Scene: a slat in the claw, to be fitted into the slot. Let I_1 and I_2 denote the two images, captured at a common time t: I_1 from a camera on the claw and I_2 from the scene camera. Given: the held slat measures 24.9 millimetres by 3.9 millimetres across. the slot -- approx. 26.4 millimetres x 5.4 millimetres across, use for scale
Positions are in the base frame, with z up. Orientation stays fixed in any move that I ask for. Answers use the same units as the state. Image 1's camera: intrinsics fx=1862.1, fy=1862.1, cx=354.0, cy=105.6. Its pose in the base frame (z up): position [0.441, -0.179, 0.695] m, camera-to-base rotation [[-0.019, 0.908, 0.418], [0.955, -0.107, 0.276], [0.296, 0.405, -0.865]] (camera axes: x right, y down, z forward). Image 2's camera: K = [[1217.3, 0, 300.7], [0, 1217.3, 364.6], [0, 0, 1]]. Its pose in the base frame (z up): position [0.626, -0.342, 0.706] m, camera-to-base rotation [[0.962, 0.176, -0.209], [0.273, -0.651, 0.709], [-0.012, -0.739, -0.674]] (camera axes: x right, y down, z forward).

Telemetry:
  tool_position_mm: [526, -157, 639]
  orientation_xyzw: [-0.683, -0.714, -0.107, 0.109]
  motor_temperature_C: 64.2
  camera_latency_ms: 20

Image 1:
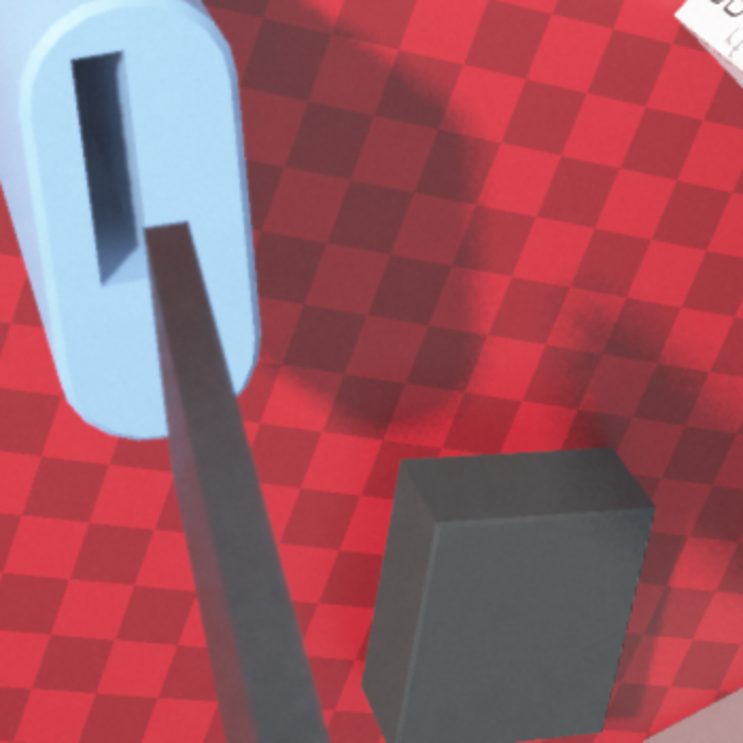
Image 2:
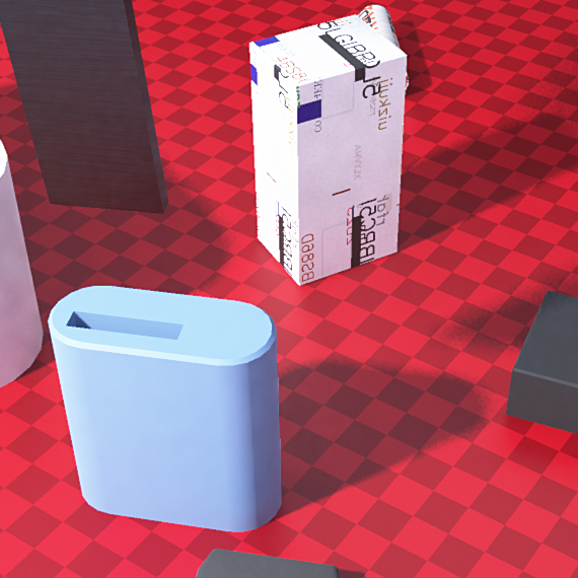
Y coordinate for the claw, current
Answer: -157 mm
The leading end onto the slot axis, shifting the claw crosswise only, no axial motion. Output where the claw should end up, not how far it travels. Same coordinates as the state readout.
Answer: [525, -157, 639]
